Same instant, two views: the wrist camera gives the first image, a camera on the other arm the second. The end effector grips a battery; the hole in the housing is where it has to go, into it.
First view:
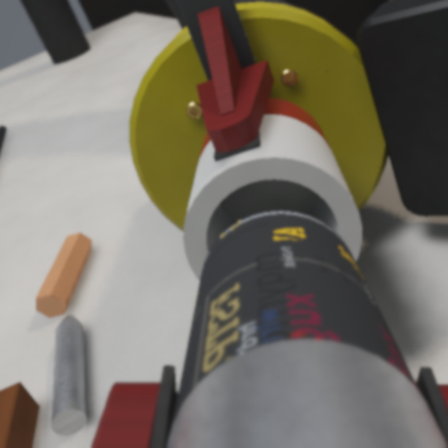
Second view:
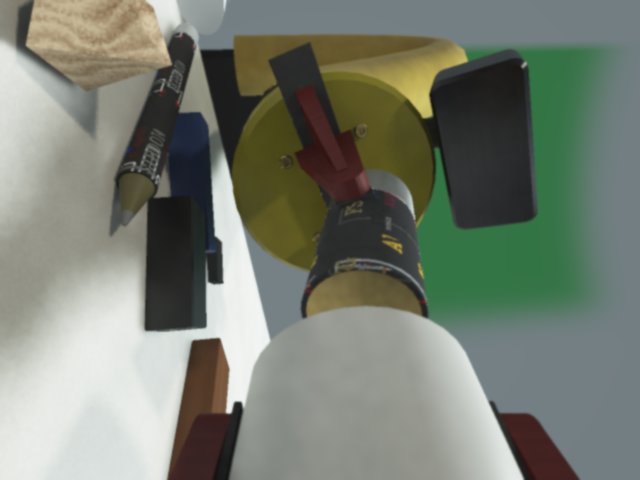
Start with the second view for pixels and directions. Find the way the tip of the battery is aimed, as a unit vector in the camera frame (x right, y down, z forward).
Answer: [-0.15, 0.54, -0.83]
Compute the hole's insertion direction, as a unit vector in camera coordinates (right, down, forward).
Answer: [0.00, 0.50, -0.87]
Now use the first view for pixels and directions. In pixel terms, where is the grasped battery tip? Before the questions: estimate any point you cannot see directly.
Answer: (279, 284)
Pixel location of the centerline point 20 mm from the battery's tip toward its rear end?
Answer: (289, 361)
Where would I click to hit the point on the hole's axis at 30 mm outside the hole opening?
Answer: (283, 353)
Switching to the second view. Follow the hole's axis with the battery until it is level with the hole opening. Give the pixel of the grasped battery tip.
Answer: (373, 388)
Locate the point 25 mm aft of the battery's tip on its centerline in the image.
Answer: (367, 250)
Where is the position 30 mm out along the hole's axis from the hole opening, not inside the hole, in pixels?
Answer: (347, 284)
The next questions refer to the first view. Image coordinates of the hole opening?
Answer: (272, 239)
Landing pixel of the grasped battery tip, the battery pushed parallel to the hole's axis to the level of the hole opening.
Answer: (273, 229)
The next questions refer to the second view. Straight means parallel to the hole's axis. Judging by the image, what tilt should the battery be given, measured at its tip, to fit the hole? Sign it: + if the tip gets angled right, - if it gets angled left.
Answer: 9°
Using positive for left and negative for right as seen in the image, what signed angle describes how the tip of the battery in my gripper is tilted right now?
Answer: 9°
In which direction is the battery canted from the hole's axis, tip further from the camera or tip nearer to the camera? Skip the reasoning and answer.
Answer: further
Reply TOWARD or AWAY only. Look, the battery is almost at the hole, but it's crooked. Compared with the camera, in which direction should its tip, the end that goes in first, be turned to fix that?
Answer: TOWARD
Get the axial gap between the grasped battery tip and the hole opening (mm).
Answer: 17.4
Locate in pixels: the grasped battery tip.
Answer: (362, 316)
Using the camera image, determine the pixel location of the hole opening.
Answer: (359, 392)
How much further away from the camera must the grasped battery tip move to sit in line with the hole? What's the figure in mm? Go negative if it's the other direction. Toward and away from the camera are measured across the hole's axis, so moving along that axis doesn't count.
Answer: 0.6
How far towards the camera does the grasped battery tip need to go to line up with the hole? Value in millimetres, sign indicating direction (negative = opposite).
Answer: -0.6
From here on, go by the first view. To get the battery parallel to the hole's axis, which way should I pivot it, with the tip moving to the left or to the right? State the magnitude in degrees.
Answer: 1° right
